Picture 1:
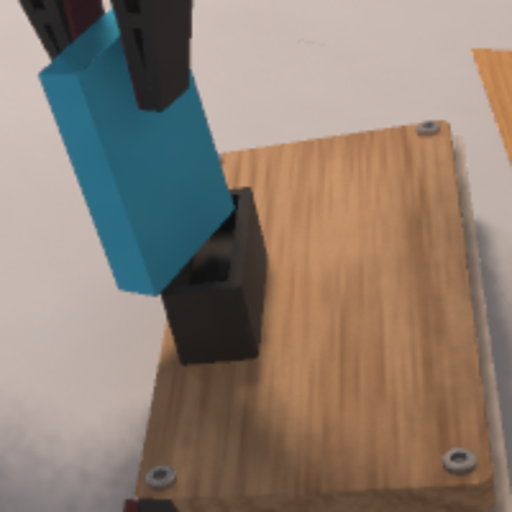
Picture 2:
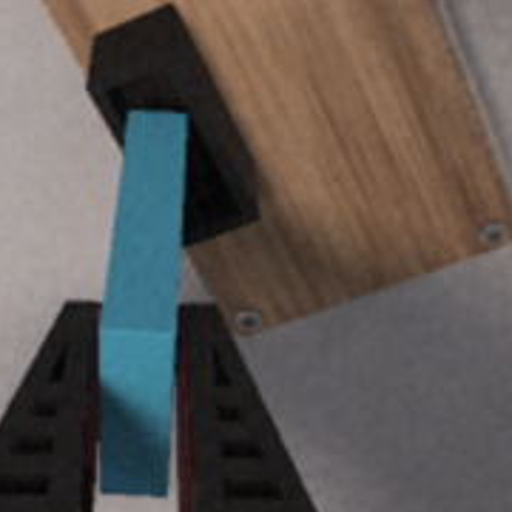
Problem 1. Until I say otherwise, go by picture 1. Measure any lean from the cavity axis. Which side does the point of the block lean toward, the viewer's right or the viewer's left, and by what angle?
The viewer's right, 3°
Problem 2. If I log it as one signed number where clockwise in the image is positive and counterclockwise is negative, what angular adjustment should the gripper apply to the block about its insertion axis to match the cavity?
-27°
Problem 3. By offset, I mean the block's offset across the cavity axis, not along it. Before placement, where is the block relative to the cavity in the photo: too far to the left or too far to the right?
It's too far to the left.
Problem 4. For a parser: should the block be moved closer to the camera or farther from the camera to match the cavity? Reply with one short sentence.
It should be moved farther from the camera.
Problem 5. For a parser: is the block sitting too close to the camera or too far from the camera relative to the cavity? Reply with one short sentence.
It is too close to the camera.
